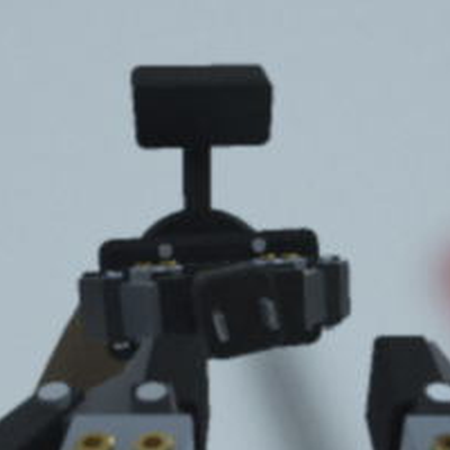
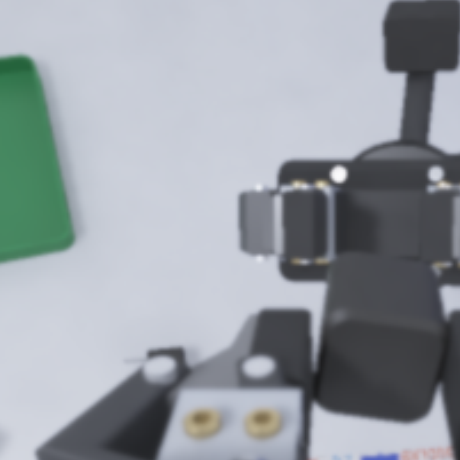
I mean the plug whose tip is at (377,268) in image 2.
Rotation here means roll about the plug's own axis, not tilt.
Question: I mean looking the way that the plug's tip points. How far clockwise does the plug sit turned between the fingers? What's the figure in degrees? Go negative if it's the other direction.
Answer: 8
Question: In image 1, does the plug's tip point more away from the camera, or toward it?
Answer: Toward
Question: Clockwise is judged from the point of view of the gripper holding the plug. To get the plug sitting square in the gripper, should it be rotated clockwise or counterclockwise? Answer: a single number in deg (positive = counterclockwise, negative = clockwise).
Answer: 8
